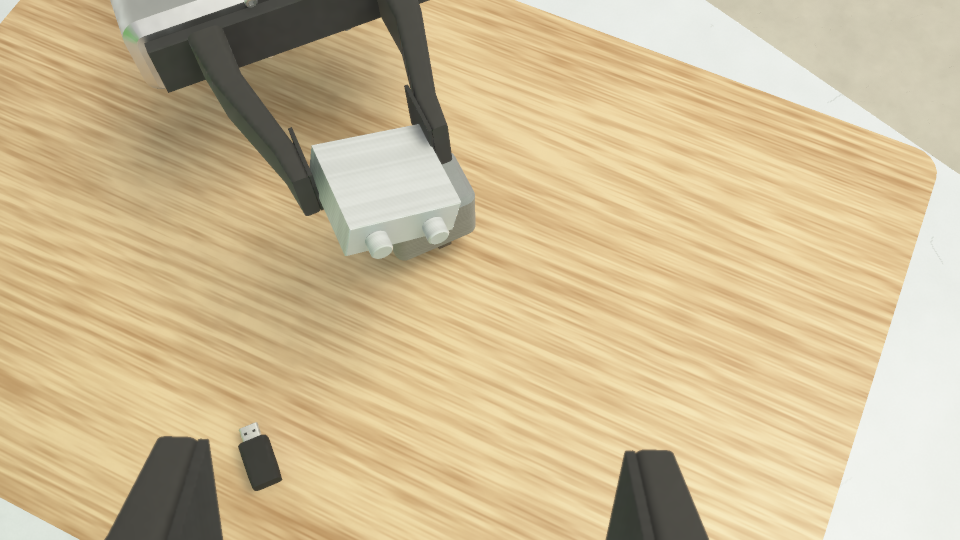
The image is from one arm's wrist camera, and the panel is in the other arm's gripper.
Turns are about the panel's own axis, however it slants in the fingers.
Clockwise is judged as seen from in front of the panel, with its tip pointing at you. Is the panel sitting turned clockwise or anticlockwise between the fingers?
Clockwise
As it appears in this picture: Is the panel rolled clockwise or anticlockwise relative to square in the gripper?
Clockwise
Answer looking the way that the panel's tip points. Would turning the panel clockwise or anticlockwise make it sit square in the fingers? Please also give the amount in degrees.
16 degrees clockwise
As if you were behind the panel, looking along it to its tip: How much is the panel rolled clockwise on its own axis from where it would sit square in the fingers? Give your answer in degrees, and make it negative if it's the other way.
-16
